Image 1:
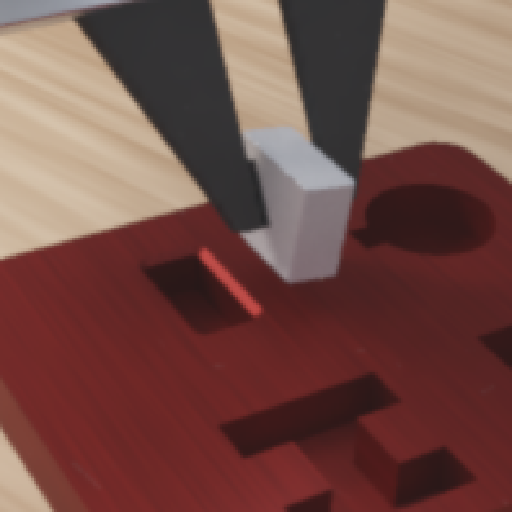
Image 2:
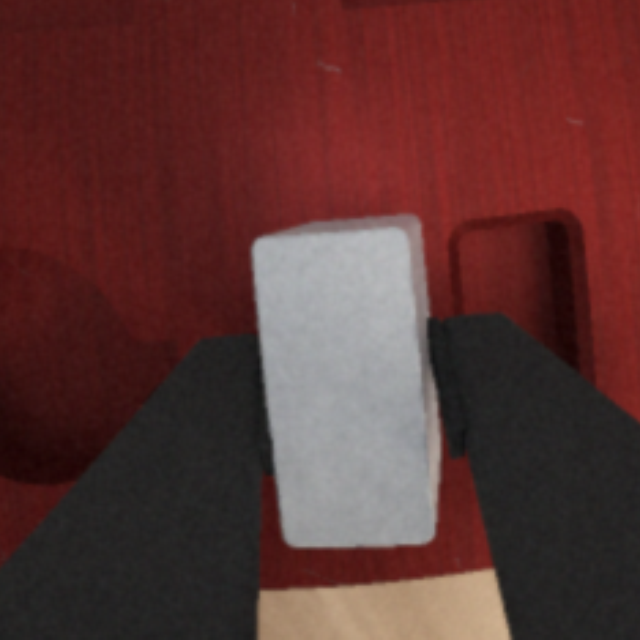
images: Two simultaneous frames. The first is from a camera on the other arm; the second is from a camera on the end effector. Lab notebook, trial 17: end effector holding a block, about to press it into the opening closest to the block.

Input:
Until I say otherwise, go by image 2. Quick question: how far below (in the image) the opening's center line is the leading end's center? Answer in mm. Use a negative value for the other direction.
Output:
-2.1
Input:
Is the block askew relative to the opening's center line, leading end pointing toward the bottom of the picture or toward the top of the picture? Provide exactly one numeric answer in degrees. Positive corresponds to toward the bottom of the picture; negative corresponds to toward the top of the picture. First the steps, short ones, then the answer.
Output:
Leading end at (372,341)
20 mm back along its center line: (345,393)
If it were straight, that would be at (383,390)
The difference has a component of 3.8 px toward the bottom of the picture
At about 12.09 px/mm, that's 3.8 / 12.09 = 0.3 mm
Its tail end leans asin(0.3 / 20) = 1° that way, so its leading end points toward the top of the picture
Answer: -1
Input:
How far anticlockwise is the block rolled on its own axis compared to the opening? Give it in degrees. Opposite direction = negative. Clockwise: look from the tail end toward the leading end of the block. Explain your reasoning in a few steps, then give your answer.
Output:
Across its leading end, its midline runs from (314,345) to (431,337)
Matched to the opening, that would run from (314,345) to (431,337)
So it's rolled about 0°
Answer: 0
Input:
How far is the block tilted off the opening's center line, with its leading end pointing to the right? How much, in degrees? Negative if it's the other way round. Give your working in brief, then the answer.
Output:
Leading end at (372,341)
20 mm back along its center line: (345,393)
If it were straight, that would be at (383,390)
The difference has a component of 38.0 px to the left
At about 13.1 px/mm, that's 38.0 / 13.1 = 2.9 mm
Its tail end leans asin(2.9 / 20) = 8° that way, so its leading end points to the right
Answer: 8
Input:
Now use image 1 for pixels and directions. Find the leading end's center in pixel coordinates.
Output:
(281,247)
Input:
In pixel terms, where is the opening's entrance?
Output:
(198,287)
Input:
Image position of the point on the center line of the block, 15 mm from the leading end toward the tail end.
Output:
(293,184)
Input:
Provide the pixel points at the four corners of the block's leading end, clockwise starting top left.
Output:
(226,220), (274,214), (337,275), (288,283)
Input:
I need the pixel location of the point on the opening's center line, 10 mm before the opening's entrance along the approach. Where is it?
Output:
(199,248)
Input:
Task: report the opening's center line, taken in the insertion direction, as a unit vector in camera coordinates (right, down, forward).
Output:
[-0.03, 0.83, 0.56]
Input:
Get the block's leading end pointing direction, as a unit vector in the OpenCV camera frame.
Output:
[-0.16, 0.86, 0.49]
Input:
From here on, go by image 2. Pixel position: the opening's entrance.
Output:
(526,341)
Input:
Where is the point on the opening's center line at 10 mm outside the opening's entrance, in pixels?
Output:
(549,359)
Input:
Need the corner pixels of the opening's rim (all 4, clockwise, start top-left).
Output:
(459,233), (570,218), (587,440), (478,459)
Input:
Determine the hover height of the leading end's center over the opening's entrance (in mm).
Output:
7.0 mm
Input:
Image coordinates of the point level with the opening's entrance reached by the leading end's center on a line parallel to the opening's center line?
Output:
(369,330)
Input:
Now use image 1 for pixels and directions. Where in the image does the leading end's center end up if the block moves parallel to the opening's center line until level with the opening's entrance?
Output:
(279,275)
